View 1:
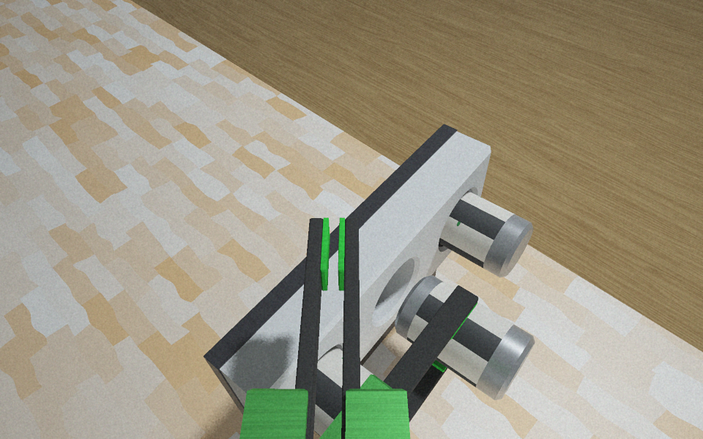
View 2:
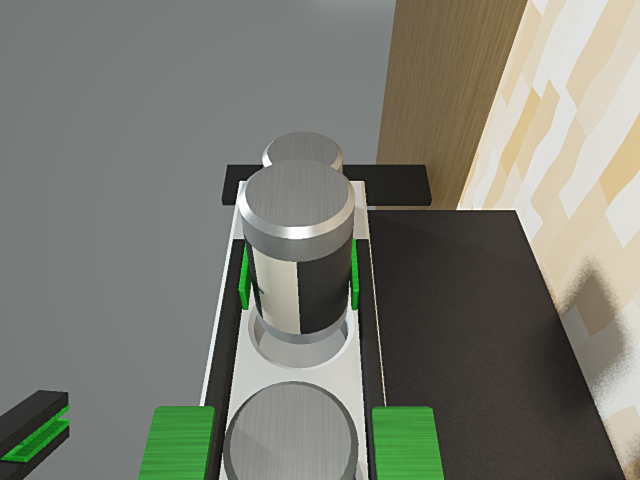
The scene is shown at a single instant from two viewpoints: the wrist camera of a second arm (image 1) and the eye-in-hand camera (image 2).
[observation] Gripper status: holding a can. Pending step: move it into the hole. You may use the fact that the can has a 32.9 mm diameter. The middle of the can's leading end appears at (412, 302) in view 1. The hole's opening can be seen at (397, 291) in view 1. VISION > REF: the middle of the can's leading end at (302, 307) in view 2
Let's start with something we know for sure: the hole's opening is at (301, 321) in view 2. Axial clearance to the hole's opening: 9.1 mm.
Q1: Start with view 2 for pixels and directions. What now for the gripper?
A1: It's lined up and straight, so slide it straight in.
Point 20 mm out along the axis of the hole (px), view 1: (431, 314)
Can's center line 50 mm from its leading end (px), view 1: (505, 362)
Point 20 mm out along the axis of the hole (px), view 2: (299, 289)
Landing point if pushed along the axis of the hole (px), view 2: (303, 321)
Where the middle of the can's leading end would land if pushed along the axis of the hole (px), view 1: (397, 292)
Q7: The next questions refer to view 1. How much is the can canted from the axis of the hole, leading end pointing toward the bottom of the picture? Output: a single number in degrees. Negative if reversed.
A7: 0
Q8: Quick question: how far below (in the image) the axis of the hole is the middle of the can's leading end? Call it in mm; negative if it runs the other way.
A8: 0
